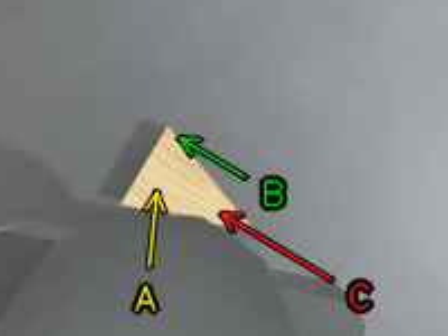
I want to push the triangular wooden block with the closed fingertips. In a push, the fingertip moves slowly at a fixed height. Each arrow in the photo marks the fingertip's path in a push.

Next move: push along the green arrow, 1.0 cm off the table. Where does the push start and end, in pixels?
From (245, 177) to (180, 138)

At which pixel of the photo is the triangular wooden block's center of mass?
(181, 186)

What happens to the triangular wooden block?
It slides, and turns counterclockwise by about 15° (seen from above).
